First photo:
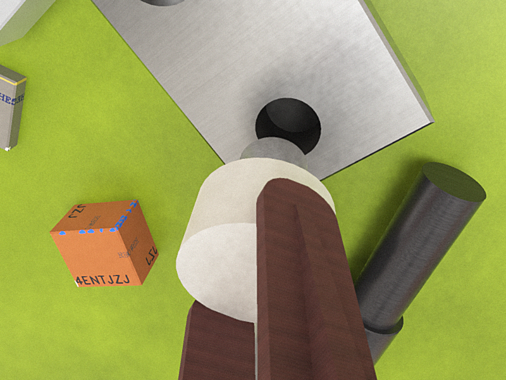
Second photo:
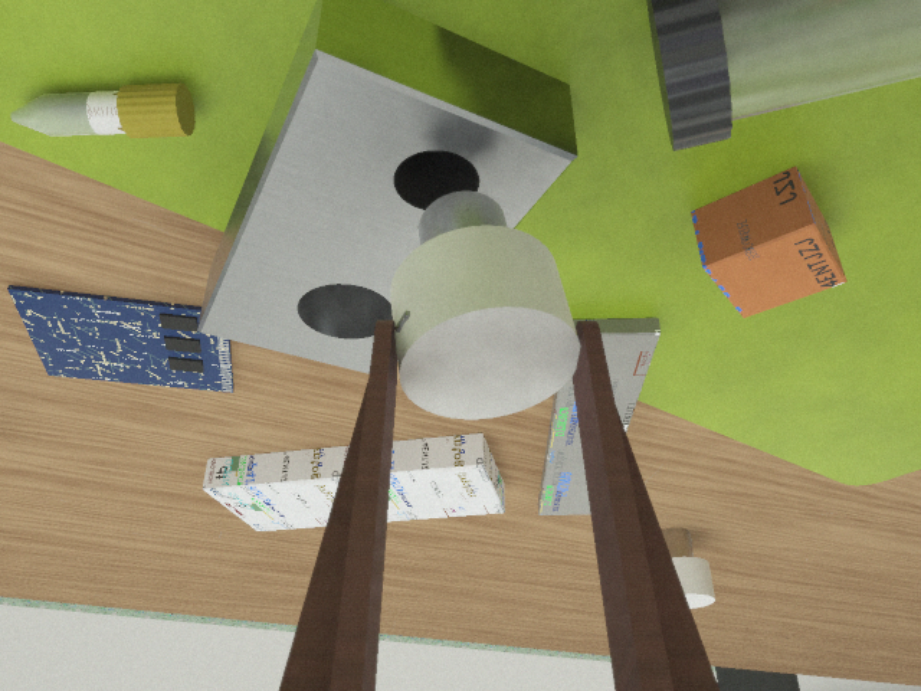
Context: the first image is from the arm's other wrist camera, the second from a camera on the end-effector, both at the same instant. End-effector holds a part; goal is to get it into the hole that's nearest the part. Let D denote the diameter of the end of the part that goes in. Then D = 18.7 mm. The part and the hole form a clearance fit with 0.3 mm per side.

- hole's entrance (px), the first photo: (287, 129)
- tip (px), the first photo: (273, 163)
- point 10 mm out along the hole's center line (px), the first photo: (283, 144)
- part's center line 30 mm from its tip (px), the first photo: (259, 245)
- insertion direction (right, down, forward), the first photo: [0.18, -0.52, 0.83]
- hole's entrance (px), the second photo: (436, 182)
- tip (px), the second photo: (461, 223)
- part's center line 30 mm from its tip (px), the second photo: (482, 329)
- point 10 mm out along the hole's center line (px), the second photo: (435, 216)
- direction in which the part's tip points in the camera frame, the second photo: [-0.14, -0.78, 0.62]
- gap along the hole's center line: 12.2 mm
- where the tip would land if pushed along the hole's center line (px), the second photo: (461, 181)
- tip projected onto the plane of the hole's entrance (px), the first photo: (279, 144)
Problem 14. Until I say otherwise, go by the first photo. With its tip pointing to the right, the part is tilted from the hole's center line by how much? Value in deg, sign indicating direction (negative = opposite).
-4
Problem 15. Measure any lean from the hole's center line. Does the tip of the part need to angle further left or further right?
Further right
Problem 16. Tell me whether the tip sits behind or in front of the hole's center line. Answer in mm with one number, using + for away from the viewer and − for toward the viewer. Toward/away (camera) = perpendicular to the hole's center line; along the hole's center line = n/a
5.4
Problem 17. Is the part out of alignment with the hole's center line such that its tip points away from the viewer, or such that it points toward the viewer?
toward
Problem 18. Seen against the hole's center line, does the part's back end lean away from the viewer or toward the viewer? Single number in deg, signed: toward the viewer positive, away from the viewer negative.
-9
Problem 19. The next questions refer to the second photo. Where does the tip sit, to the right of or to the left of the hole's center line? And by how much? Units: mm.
right, 5.5 mm
